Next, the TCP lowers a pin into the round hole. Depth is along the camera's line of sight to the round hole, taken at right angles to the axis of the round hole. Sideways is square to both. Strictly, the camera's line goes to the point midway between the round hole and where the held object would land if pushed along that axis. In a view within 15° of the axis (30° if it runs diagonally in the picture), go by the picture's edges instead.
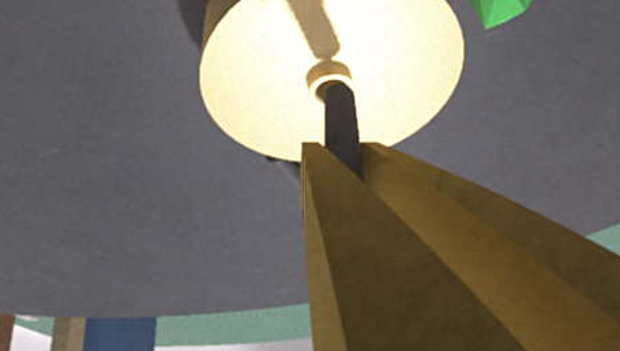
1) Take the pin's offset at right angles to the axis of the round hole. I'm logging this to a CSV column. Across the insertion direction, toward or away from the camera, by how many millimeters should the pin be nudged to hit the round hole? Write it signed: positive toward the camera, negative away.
-7
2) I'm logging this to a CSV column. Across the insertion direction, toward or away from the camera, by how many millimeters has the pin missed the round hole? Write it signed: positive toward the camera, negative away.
7
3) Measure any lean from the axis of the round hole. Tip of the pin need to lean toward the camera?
Yes
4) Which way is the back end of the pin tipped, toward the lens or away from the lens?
Toward the lens
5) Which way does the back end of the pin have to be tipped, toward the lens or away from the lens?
Away from the lens
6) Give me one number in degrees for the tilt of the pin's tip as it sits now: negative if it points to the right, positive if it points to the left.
-5.4°
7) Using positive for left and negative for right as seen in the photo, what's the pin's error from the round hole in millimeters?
-2 mm
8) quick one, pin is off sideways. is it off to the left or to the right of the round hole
to the right
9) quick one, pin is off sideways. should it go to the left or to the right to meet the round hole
to the left
